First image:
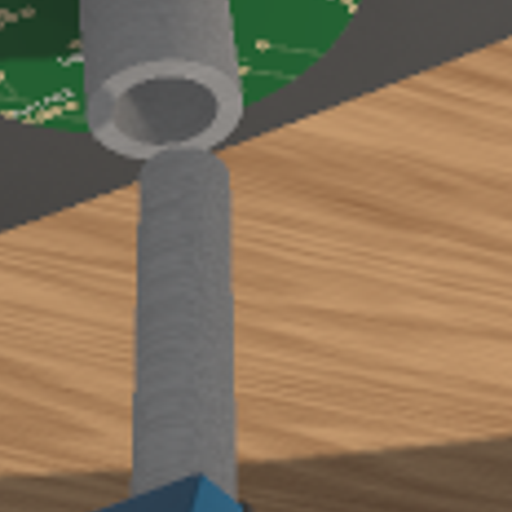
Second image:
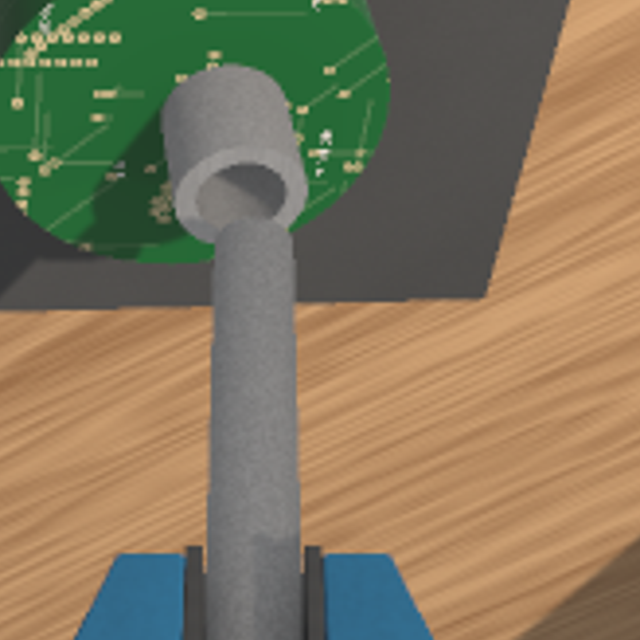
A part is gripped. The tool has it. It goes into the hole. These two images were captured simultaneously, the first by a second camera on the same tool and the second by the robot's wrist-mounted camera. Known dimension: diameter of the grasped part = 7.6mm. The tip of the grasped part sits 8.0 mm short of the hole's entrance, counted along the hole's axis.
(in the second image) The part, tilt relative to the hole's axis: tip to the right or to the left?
right
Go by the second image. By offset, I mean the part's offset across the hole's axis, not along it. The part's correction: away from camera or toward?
Away from the camera.
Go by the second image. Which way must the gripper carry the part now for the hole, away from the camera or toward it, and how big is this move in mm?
Away from the camera, 1.2 mm.
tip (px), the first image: x=184, y=179
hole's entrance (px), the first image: x=165, y=111
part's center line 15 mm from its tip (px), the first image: x=184, y=315
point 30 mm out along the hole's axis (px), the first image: x=197, y=409
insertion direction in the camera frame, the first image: [-0.09, -0.69, 0.72]
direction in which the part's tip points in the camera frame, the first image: [0.00, -0.60, 0.80]
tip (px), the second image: x=253, y=245
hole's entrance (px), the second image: x=241, y=197
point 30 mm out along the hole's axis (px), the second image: x=291, y=438
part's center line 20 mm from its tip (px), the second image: x=253, y=414
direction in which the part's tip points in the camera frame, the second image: [0.00, -0.60, 0.80]
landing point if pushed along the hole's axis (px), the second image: x=241, y=188
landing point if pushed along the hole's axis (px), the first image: x=176, y=106
